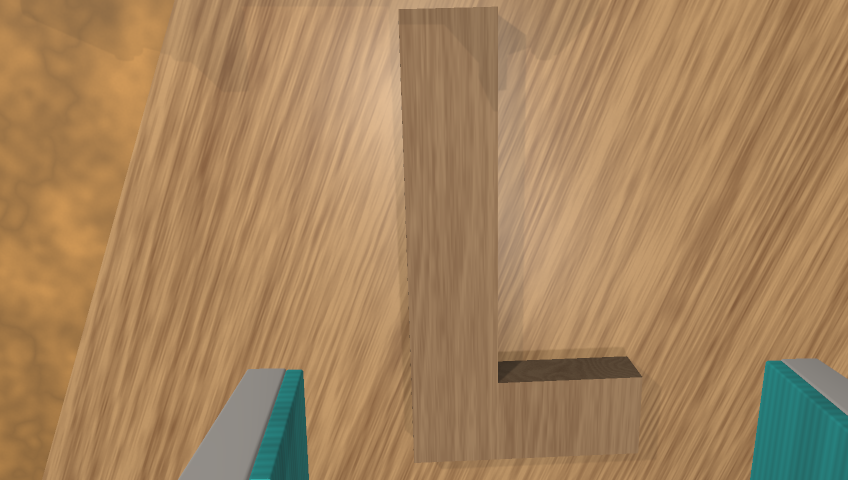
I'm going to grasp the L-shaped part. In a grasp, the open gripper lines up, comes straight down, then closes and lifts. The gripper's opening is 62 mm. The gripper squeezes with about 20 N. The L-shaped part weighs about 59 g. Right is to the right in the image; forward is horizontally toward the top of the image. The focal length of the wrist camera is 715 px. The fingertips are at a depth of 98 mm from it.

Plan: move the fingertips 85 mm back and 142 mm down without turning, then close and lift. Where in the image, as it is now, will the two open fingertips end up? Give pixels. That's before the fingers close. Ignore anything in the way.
(364, 437) and (536, 434)

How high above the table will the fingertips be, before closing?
7 mm

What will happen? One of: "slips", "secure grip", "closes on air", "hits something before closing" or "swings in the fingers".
hits something before closing
